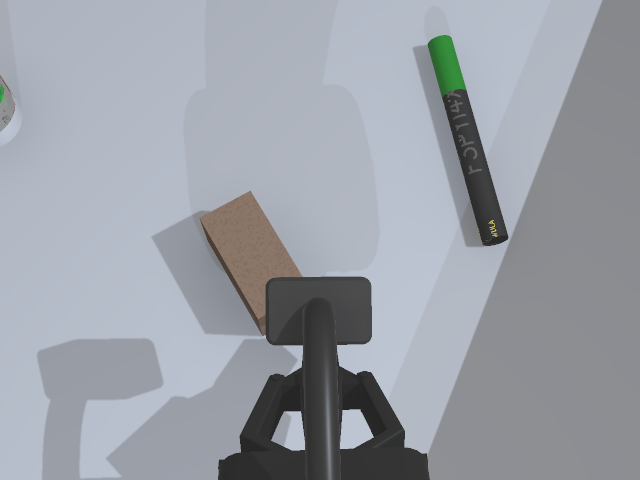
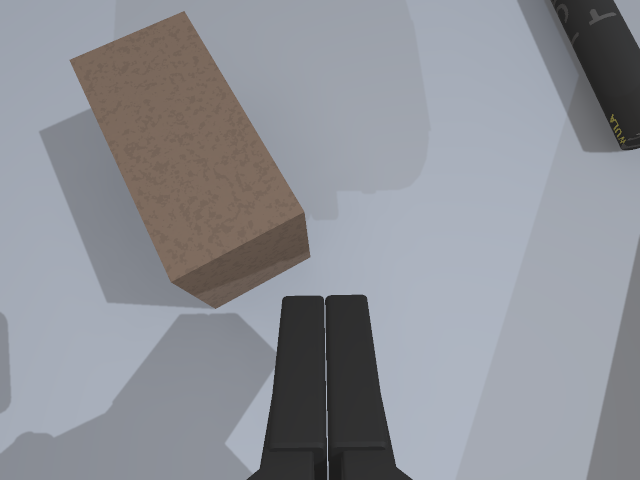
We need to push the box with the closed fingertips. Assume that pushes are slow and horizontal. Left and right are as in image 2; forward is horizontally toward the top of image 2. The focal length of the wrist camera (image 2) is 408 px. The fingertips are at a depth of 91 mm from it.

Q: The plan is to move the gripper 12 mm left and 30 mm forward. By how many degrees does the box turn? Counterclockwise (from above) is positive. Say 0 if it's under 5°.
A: 6
